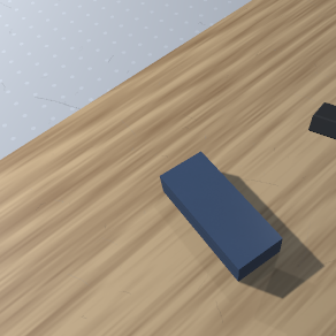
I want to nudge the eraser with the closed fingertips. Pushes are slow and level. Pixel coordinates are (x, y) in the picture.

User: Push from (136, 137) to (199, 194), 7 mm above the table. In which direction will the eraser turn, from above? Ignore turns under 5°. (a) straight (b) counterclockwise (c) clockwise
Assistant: a
